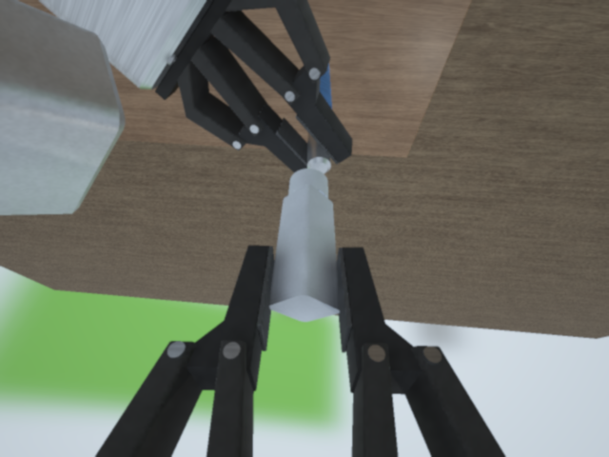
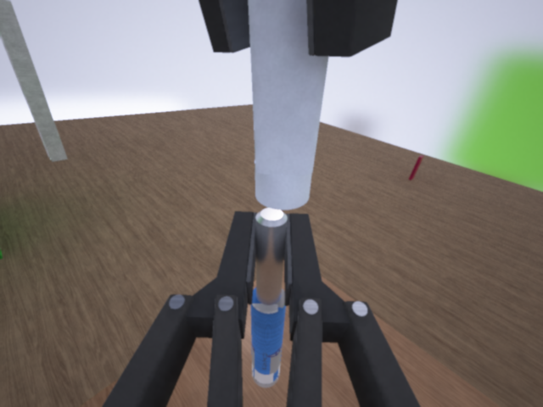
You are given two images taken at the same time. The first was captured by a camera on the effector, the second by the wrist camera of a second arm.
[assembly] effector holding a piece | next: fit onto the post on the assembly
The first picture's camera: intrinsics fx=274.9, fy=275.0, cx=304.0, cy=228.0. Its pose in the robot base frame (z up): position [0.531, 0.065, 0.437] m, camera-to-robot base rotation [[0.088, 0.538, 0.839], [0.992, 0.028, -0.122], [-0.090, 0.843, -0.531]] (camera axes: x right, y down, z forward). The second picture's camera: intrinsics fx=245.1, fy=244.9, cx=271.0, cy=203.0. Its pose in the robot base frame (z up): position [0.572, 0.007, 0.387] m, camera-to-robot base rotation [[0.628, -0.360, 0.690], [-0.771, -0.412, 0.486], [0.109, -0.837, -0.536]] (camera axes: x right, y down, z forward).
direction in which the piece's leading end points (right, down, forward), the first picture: [0.04, -0.80, 0.60]
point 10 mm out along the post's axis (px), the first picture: (319, 182)
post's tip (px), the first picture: (319, 168)
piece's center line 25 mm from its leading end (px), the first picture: (307, 220)
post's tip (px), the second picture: (271, 213)

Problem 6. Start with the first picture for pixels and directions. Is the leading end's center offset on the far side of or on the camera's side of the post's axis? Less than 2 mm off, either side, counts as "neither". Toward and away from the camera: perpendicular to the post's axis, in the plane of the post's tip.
neither

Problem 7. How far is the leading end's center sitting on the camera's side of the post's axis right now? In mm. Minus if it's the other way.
0.7
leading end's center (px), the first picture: (308, 182)
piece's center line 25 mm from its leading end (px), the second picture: (285, 127)
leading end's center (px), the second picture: (282, 195)
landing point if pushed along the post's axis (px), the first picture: (309, 167)
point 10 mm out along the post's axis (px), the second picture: (272, 192)
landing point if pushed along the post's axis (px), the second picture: (280, 219)

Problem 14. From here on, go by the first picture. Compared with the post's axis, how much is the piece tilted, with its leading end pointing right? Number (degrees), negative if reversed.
1

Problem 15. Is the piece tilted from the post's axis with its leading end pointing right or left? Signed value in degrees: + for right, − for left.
1
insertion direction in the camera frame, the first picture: [0.02, -0.82, 0.57]

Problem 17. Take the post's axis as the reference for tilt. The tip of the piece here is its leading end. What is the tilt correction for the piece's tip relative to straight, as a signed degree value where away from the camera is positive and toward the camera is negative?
-2°

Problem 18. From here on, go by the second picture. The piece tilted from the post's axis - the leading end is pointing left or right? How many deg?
1° right

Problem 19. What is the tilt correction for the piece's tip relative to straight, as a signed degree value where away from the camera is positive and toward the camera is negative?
-2°

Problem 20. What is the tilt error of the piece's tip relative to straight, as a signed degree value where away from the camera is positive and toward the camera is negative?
+2°
